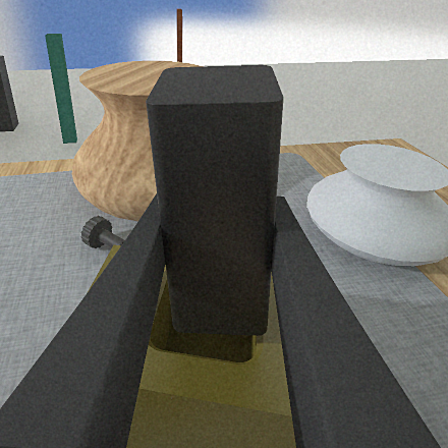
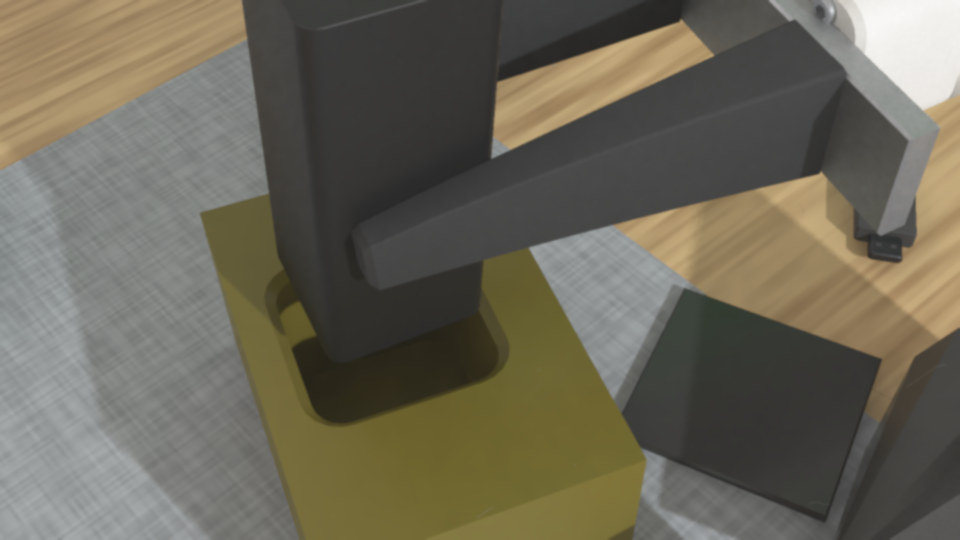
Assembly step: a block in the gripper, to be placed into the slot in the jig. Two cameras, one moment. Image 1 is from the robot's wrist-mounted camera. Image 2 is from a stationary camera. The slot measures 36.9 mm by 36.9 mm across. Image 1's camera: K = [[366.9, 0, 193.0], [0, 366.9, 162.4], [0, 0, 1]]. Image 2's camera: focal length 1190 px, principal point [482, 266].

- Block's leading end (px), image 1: [220, 295]
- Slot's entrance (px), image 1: [207, 307]
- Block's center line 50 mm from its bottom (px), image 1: [217, 175]
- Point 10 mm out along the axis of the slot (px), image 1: [208, 287]
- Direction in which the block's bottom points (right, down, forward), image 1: [0.05, 0.87, 0.49]
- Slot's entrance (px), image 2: [384, 321]
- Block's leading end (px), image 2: [377, 277]
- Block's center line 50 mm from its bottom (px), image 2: [370, 84]
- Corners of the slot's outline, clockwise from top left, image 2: [267, 280], [441, 228], [509, 364], [319, 426]
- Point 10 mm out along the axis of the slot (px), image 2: [380, 288]
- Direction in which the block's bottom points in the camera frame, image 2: [-0.05, 0.62, 0.79]
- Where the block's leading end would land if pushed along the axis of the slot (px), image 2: [380, 302]
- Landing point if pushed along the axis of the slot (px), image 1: [219, 310]

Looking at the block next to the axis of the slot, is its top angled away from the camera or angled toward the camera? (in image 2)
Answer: Toward

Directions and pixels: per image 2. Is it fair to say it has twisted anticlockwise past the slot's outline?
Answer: Yes

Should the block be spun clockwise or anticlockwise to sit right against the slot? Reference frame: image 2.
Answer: clockwise

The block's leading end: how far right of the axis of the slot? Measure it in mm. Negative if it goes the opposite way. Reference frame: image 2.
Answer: -0.3

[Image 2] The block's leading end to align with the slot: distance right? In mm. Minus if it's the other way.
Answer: 0.3

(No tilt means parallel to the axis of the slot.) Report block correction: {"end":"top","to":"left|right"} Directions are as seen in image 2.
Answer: {"end":"top","to":"left"}

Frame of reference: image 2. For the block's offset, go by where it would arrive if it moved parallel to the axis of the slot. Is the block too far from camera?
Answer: Yes

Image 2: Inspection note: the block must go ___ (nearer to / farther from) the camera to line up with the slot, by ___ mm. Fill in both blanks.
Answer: Nearer to, 4.6 mm
